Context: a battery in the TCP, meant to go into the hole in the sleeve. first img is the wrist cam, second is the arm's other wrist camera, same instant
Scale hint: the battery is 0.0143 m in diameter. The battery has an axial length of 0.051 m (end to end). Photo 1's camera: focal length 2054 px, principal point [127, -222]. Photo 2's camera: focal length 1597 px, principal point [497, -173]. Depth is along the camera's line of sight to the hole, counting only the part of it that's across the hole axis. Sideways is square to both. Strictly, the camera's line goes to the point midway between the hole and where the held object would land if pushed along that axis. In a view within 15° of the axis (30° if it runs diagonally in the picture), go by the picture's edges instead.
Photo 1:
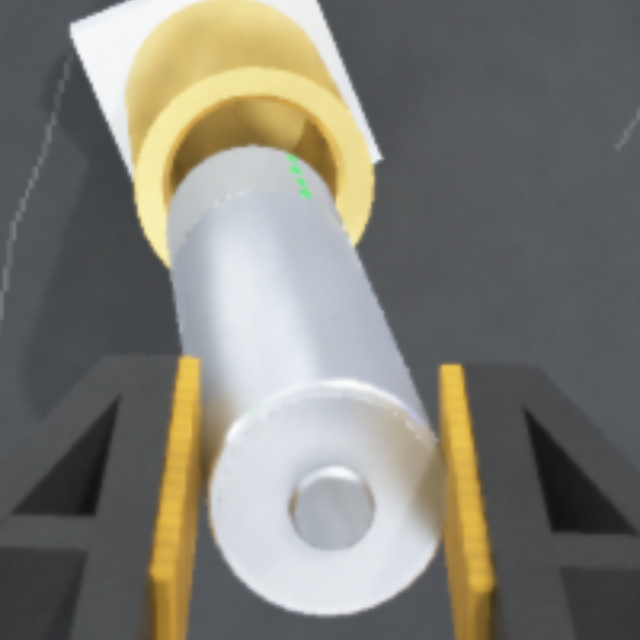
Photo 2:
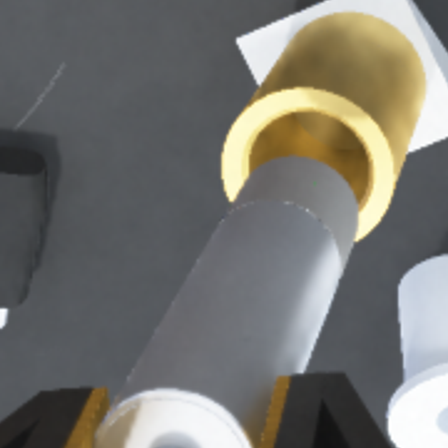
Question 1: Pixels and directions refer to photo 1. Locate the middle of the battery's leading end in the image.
[251, 229]

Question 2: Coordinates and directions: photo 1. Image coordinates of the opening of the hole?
[254, 184]

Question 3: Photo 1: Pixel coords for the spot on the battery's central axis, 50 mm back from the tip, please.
[330, 501]

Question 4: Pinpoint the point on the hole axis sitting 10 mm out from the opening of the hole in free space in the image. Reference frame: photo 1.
[265, 220]

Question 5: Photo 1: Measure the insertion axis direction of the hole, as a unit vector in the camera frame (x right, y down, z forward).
[-0.03, -0.10, 0.99]

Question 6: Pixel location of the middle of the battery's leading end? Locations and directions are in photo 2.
[297, 213]

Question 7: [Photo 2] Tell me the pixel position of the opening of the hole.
[307, 171]

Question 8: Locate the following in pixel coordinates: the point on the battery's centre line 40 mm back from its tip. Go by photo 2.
[204, 405]

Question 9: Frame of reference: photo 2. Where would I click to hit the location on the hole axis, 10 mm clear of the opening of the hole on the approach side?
[290, 206]

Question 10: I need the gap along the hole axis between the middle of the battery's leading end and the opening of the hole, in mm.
12.2 mm

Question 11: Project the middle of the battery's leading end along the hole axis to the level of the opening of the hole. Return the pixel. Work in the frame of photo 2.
[318, 170]

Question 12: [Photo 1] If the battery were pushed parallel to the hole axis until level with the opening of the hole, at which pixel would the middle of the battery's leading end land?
[239, 185]

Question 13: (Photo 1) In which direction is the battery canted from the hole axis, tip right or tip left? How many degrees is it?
0°
